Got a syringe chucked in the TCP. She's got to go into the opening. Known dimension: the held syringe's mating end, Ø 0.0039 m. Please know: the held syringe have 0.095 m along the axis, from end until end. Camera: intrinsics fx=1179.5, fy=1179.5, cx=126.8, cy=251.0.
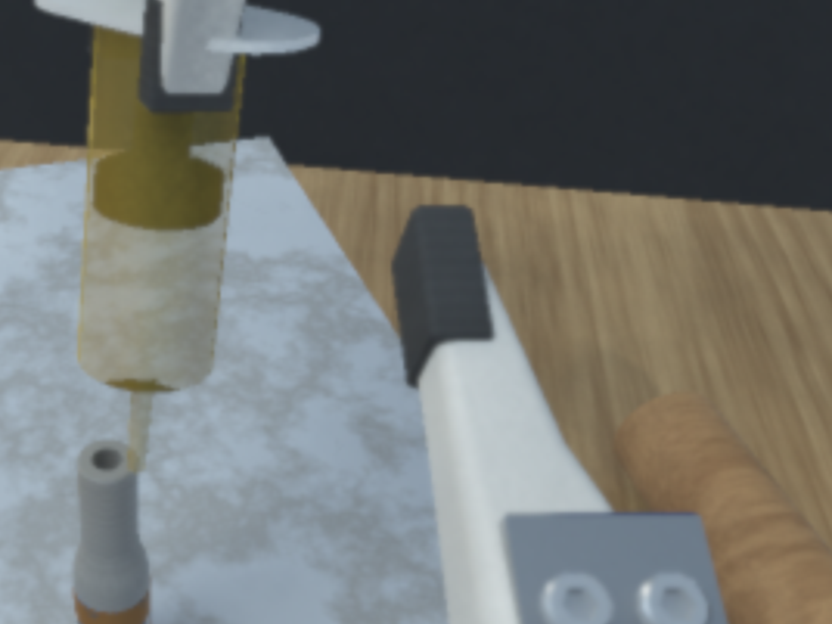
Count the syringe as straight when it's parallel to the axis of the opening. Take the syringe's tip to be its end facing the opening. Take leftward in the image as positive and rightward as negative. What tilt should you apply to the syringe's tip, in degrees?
-5°
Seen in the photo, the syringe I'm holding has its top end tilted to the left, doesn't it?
No
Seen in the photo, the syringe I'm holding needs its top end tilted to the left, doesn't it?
Yes
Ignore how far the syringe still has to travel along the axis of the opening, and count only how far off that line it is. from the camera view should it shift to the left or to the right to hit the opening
to the left
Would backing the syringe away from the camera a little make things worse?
No
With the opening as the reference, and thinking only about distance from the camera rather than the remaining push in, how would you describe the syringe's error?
Closer to the camera than the target
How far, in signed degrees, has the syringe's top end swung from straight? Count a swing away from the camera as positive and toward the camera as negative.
+12°
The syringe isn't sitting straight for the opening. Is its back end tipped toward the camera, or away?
Away
